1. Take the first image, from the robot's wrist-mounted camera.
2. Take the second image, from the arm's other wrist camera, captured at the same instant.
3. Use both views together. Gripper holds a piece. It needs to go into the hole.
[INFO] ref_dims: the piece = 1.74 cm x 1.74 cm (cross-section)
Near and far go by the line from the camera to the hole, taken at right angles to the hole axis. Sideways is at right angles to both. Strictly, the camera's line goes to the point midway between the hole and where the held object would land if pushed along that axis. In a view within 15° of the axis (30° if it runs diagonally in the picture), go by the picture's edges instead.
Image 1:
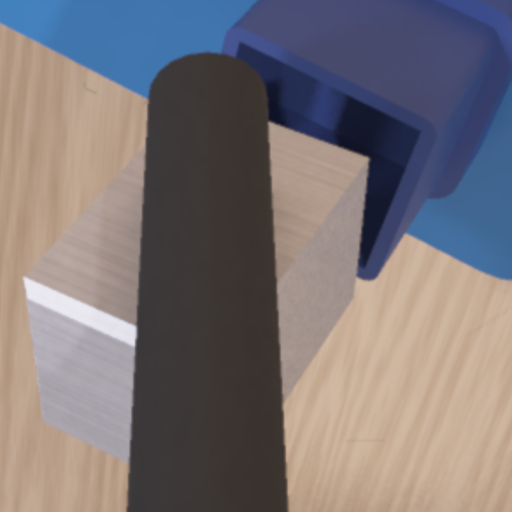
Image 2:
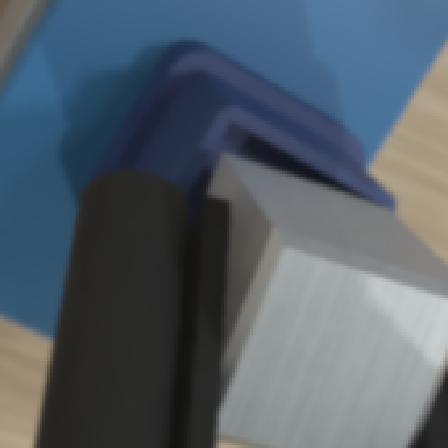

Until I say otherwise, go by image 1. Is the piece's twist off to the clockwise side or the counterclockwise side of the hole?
counterclockwise
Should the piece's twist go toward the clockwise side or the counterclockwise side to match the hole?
clockwise
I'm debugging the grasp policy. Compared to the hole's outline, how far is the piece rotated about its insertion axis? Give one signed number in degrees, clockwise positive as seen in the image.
-11°
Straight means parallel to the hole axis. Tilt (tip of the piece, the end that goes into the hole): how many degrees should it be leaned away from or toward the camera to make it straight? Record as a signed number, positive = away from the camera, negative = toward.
4°
